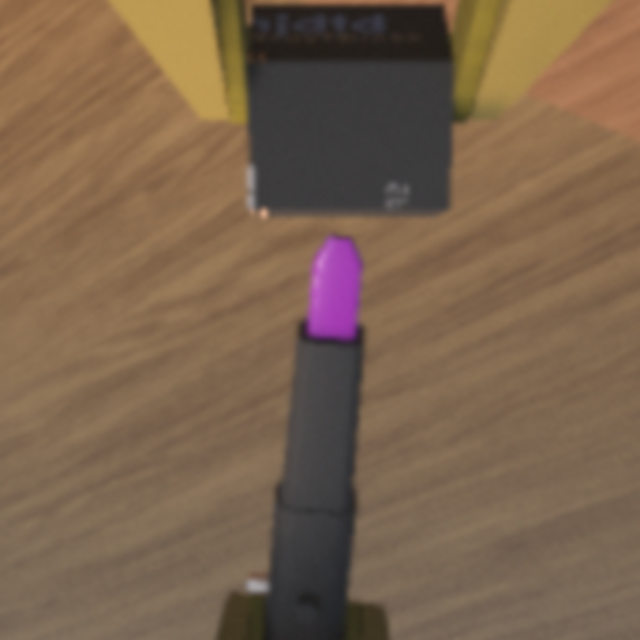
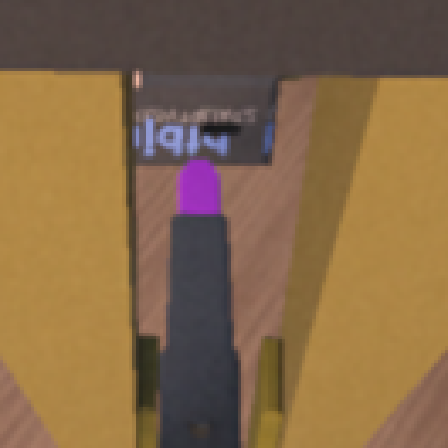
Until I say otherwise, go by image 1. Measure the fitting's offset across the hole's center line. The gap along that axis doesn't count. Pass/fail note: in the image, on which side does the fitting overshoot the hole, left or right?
Left

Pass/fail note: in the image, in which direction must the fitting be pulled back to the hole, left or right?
Right

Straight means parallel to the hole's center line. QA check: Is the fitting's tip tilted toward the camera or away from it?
The tip is tilted 4.0° toward the camera.

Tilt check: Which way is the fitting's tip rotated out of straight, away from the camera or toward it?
The tip is rotated 4.0° toward the camera.

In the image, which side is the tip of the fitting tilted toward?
Right

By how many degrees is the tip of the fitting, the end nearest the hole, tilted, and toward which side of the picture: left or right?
4.2° to the right
